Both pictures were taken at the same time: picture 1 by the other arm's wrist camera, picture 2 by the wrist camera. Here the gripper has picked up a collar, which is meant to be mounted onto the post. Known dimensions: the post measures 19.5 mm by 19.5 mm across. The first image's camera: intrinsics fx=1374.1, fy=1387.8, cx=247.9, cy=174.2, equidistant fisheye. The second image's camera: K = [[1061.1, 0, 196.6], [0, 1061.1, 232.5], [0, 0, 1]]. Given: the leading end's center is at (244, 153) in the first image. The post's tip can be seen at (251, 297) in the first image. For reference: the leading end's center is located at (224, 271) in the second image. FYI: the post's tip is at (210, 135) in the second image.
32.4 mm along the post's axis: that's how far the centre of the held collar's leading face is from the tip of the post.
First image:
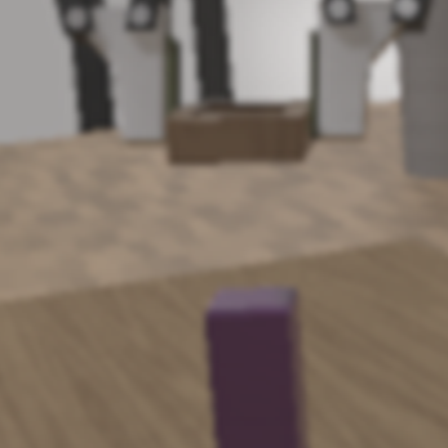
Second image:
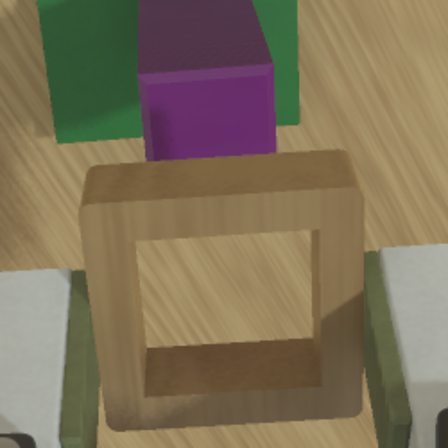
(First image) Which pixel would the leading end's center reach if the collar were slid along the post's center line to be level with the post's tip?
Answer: (255, 292)
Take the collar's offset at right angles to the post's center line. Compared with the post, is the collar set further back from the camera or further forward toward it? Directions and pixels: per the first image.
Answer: Further back
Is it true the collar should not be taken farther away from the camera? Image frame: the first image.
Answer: Yes
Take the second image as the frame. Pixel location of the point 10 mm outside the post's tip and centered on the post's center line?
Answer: (214, 163)
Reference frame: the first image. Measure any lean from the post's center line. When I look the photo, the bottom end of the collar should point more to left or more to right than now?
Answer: right
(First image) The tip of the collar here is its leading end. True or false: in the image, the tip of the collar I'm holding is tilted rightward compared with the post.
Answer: False
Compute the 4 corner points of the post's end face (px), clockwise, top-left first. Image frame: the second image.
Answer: (146, 84), (266, 75), (270, 184), (156, 193)
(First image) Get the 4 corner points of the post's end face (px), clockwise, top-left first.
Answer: (220, 289), (292, 286), (284, 306), (208, 309)
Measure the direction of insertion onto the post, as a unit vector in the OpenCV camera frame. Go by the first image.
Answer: [0.08, 0.98, 0.17]
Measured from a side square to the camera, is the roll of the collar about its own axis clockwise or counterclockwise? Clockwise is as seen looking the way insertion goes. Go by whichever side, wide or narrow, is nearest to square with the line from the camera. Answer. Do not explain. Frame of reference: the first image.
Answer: clockwise
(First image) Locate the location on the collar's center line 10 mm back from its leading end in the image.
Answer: (242, 109)
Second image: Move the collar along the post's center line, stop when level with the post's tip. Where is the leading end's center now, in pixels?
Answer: (210, 163)
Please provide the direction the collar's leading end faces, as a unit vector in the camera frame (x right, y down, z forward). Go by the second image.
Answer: [-0.01, -0.47, 0.88]
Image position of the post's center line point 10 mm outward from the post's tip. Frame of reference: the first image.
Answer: (247, 254)
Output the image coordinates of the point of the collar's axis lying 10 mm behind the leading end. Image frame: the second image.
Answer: (227, 316)
